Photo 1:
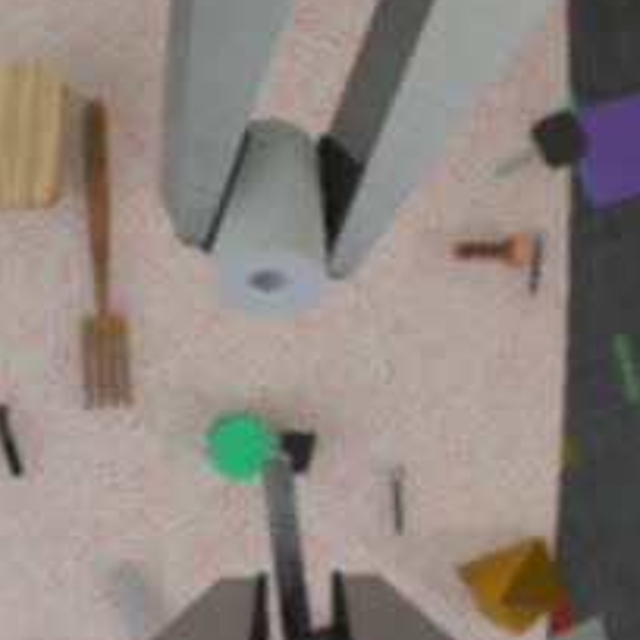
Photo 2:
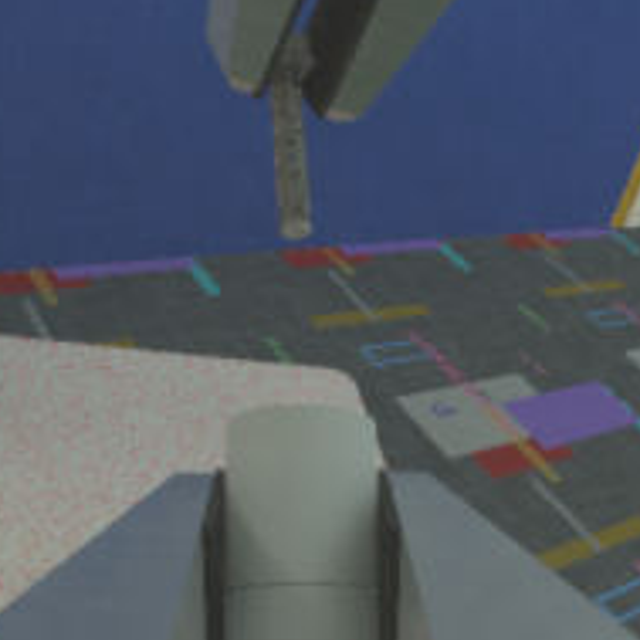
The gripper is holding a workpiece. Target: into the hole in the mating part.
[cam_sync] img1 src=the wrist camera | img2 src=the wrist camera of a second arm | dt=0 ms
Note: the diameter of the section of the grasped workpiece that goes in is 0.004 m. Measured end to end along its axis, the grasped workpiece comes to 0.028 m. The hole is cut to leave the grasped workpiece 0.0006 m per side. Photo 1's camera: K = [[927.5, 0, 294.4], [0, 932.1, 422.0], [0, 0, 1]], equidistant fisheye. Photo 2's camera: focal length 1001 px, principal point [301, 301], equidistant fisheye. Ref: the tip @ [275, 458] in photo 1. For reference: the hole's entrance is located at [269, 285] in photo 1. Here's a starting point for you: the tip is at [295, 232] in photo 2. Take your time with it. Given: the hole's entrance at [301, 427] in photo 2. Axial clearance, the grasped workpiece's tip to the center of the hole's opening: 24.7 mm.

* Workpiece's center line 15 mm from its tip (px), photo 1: [289, 573]
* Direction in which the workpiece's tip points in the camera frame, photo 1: [-0.12, -0.90, 0.43]
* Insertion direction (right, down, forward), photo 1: [-0.05, -0.90, 0.43]
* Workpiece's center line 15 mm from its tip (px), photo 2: [288, 126]
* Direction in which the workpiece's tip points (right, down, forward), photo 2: [0.07, 0.92, -0.38]
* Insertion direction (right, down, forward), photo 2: [0.00, 0.91, -0.41]
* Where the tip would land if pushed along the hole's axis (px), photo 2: [295, 431]
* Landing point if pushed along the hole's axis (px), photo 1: [268, 293]
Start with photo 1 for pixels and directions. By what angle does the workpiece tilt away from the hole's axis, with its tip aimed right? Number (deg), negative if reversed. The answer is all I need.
-4.2
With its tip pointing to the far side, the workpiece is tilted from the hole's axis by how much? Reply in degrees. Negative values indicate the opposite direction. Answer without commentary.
0.0
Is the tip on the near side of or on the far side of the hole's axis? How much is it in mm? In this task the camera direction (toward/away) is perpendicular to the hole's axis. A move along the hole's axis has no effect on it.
1.8 mm to the far side
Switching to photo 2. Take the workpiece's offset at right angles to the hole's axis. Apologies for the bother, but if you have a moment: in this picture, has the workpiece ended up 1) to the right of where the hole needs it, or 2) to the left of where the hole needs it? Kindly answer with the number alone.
2
